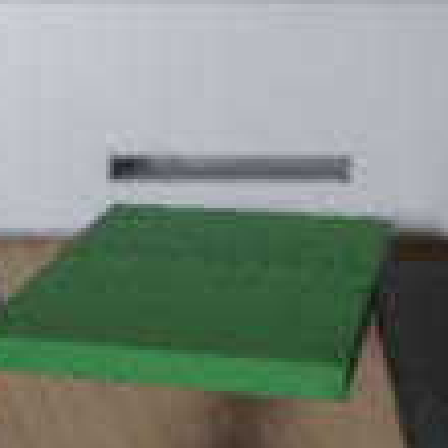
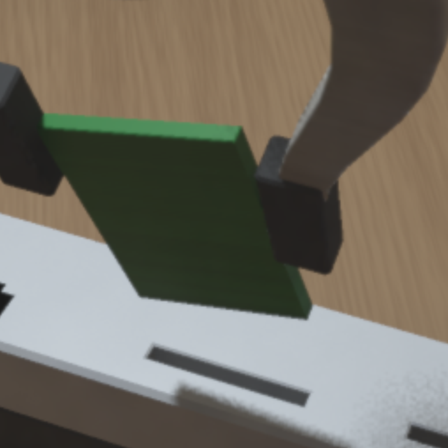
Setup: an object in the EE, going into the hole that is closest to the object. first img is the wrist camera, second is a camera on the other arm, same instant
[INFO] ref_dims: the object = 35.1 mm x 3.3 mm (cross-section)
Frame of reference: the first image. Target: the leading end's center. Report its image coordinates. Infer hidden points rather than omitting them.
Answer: (249, 221)
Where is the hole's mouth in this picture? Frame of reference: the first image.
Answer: (231, 169)
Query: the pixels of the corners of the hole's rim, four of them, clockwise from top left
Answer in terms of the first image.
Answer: (109, 156), (353, 157), (353, 182), (108, 181)
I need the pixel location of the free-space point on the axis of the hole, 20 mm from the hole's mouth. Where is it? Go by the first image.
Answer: (234, 192)
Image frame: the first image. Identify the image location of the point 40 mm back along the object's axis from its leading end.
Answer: (161, 351)
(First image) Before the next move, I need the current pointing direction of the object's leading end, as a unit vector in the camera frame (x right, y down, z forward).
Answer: [0.24, -0.13, 0.96]
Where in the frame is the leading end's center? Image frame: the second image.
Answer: (224, 302)
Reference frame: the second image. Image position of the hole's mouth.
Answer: (227, 374)
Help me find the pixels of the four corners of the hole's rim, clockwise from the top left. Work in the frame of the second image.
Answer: (153, 344), (310, 392), (304, 405), (145, 357)
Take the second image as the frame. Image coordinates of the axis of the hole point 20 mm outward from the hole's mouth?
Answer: (223, 312)
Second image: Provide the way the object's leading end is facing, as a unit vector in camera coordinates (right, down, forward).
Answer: [0.21, 0.55, 0.81]
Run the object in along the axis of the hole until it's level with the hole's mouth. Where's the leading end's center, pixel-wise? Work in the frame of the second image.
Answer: (230, 386)
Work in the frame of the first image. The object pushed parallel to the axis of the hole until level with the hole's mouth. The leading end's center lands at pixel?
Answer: (242, 187)
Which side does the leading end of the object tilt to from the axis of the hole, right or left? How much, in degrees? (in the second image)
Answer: right, 15°
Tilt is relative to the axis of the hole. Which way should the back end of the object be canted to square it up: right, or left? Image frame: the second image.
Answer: It should be canted right.
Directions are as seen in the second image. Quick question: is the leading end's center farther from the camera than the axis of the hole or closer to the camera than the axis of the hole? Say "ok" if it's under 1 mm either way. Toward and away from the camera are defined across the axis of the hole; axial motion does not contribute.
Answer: closer
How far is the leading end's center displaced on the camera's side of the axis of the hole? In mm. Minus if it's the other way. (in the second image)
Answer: +3.1
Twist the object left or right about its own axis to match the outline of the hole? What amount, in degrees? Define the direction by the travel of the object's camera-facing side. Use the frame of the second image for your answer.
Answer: 0°
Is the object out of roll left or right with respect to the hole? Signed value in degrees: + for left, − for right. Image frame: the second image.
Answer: 0
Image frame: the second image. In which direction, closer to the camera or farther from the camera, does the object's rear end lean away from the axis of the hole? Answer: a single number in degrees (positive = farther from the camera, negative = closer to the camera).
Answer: 0
